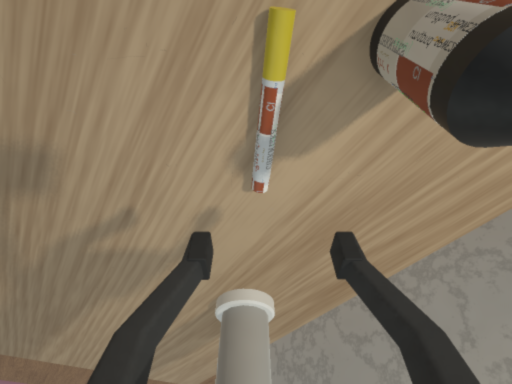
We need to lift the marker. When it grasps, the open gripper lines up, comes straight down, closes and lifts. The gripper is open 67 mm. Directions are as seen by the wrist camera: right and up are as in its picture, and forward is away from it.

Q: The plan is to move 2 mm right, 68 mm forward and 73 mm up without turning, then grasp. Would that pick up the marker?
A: Yes.
